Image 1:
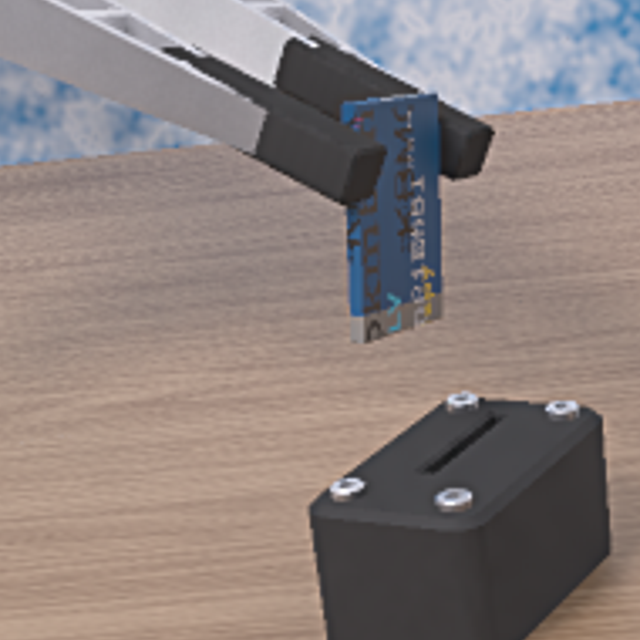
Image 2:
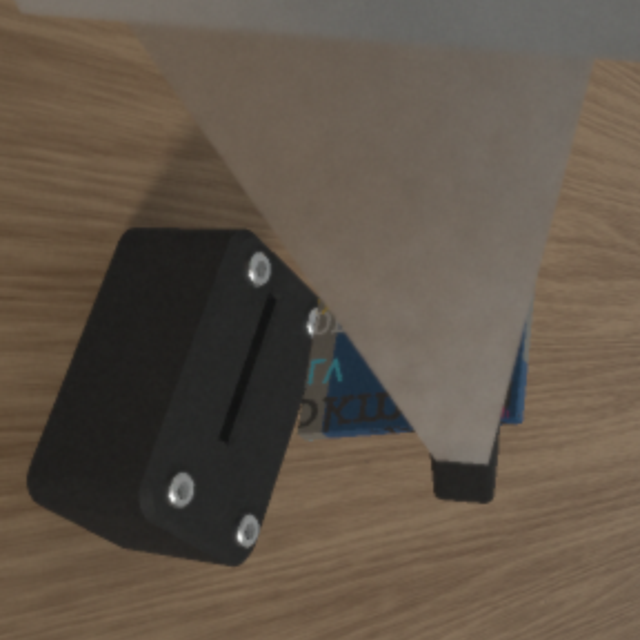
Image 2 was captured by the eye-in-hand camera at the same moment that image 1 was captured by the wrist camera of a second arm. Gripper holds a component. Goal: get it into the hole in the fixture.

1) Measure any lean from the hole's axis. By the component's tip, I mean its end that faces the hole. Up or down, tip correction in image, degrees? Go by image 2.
Up 9°

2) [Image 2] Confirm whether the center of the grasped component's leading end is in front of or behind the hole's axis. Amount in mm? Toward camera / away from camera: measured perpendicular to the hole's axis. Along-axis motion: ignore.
8.0 mm in front

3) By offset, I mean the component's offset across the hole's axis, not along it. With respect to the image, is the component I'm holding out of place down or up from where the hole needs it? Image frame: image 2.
up

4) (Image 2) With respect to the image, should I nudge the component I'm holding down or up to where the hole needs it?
down

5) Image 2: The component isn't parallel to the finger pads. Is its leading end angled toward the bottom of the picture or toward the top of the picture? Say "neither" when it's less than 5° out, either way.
neither

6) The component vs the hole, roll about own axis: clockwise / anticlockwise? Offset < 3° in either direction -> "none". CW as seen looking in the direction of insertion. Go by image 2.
none

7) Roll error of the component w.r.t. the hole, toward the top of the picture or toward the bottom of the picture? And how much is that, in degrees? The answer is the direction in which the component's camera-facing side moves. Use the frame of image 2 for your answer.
1° down

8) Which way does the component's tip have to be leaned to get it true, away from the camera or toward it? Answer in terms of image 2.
Away

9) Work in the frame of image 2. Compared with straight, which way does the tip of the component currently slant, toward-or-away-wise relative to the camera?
Toward the camera
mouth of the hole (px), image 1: (464, 440)
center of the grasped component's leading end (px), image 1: (398, 330)
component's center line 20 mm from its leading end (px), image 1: (394, 187)
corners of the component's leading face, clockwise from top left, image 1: (350, 343), (430, 317), (443, 318), (364, 344)
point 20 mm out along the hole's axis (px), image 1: (450, 308)
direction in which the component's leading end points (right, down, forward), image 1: [0.02, 0.93, 0.37]
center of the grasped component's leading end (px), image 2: (313, 357)
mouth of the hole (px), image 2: (251, 367)
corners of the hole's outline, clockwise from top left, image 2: (272, 291), (280, 299), (230, 444), (221, 438)
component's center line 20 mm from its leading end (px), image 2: (443, 343)
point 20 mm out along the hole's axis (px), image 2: (363, 375)
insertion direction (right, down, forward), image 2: [-0.88, -0.08, 0.46]
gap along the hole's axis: 16.7 mm
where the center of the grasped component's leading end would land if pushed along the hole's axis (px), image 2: (218, 350)
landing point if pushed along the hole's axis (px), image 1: (411, 440)
